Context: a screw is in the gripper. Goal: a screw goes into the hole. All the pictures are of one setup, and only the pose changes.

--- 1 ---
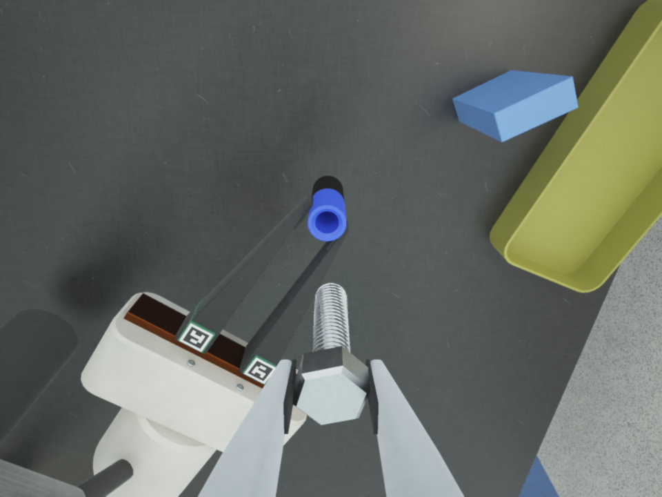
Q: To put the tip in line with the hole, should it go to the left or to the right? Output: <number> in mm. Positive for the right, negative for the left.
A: -2.2
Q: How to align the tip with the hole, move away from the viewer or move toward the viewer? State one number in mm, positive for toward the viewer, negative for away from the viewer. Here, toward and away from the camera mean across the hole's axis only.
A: 2.2
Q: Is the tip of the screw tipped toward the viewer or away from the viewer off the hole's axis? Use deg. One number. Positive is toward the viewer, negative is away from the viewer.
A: 0
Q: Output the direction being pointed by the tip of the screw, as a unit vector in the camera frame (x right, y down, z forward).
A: [0.00, -0.43, 0.90]

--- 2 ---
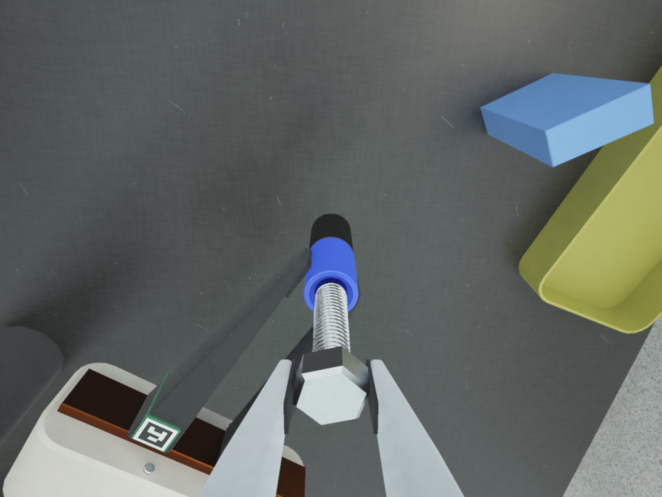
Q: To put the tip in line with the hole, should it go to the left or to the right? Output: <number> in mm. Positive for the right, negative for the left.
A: 0.0
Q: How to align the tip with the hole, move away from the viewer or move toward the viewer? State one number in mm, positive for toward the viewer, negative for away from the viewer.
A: 0.0
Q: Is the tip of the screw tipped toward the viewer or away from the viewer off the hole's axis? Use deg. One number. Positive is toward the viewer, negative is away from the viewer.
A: 0
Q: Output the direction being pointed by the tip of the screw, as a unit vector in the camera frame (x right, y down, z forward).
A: [0.00, -0.43, 0.90]

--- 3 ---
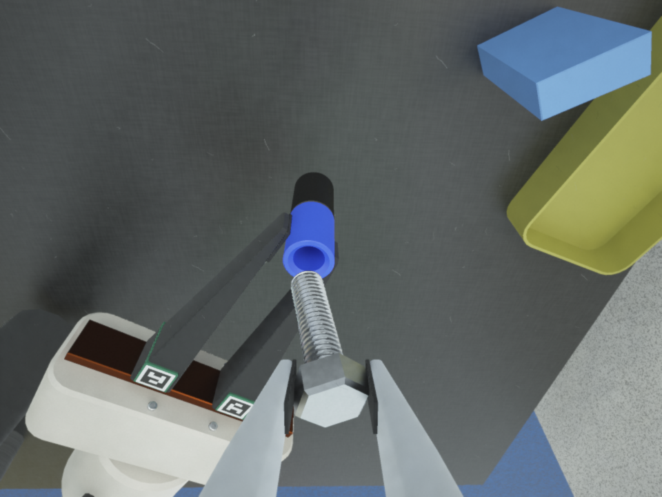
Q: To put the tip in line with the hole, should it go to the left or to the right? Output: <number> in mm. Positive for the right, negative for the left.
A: 0.2
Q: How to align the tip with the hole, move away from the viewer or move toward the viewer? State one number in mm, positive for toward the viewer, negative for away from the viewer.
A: -2.0
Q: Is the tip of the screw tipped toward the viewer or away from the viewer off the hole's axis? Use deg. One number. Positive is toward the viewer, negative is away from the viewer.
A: -1
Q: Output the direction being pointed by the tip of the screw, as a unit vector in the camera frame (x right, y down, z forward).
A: [-0.19, -0.58, 0.79]

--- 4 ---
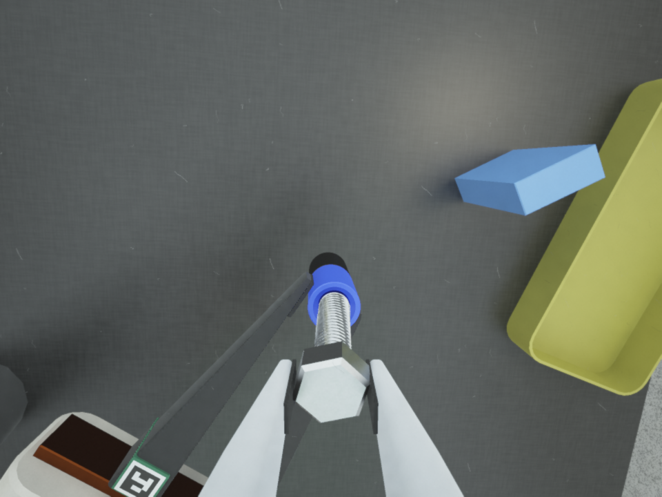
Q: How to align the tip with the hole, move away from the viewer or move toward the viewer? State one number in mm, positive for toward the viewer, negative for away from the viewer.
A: -1.8
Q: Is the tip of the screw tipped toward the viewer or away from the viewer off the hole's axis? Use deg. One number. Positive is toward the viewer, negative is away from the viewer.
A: 7
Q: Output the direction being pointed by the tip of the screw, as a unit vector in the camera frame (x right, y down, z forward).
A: [0.03, -0.32, 0.95]

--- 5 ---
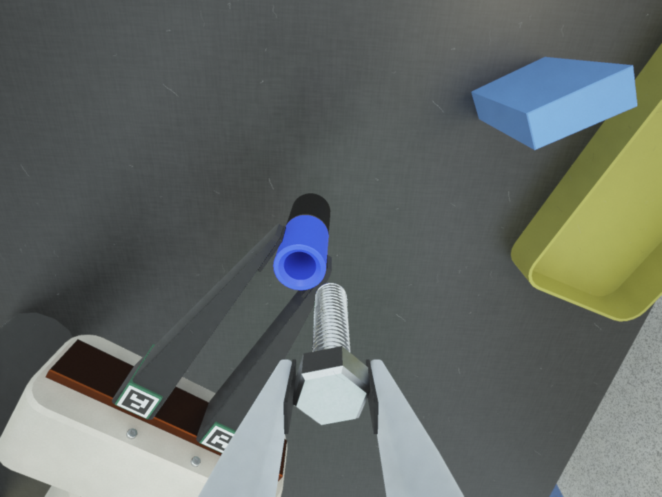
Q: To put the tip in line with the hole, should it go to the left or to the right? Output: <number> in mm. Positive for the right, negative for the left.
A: -13.3
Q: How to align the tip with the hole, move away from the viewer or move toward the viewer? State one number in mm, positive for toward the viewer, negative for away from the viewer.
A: 4.7
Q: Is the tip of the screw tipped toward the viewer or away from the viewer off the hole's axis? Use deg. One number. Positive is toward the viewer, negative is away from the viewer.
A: -1
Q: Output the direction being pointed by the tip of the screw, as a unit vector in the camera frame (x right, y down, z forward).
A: [0.00, -0.43, 0.90]

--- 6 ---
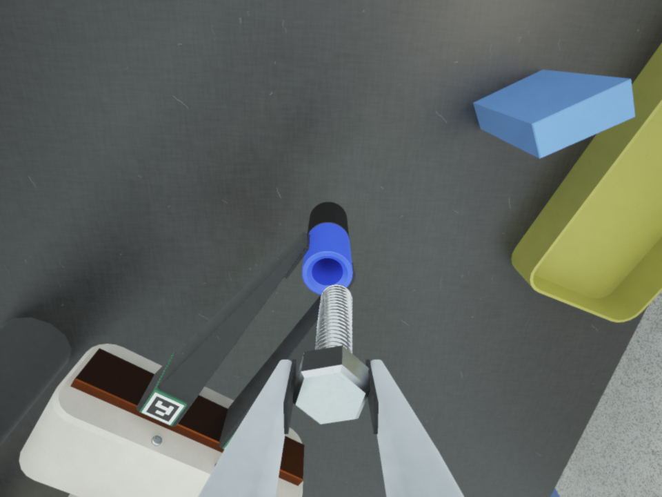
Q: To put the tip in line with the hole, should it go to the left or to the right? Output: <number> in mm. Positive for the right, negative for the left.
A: -3.6
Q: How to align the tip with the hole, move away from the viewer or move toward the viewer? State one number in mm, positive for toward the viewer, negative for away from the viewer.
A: 2.4
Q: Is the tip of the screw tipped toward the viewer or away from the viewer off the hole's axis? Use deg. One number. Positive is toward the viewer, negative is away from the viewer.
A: -1
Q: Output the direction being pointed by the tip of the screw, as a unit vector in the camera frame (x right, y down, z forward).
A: [0.05, -0.41, 0.91]

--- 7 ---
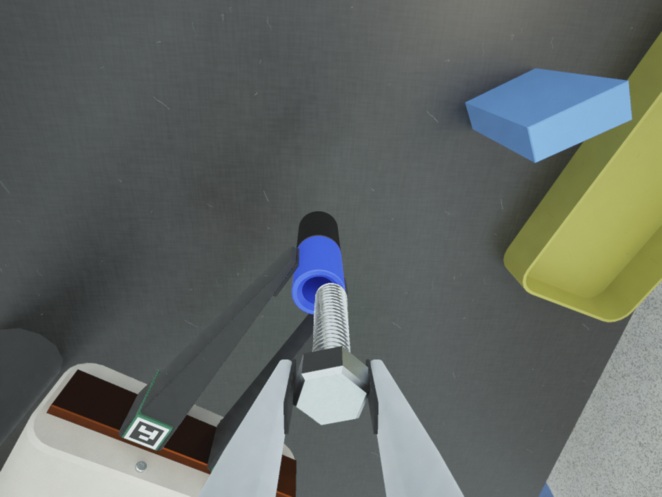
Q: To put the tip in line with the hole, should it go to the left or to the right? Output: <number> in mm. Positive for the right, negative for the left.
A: -4.7
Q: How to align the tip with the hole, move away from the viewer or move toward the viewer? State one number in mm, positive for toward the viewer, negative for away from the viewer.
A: -0.7
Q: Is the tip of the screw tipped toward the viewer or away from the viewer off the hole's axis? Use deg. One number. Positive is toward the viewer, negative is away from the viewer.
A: -1
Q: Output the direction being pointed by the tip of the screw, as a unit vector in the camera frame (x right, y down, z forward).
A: [0.00, -0.43, 0.90]

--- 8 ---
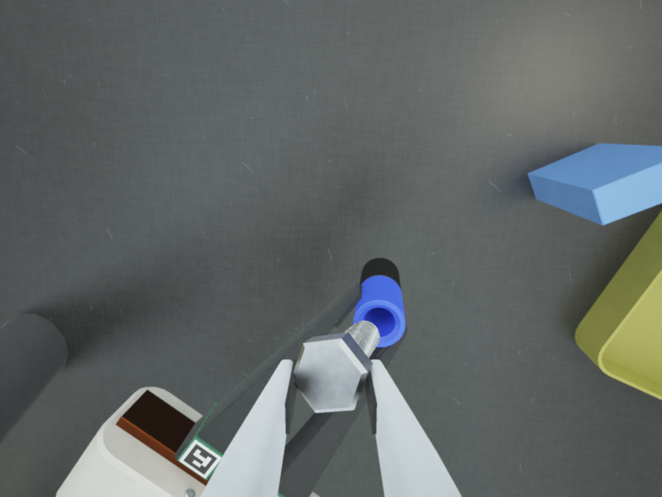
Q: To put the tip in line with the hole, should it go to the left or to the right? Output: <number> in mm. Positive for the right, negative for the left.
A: 5.3
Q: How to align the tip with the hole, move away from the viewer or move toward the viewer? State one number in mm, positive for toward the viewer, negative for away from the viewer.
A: 1.9
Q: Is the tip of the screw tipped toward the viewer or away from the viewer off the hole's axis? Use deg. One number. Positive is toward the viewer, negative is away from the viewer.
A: -14
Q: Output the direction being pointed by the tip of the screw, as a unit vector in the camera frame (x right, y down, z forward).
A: [0.28, -0.01, 0.96]
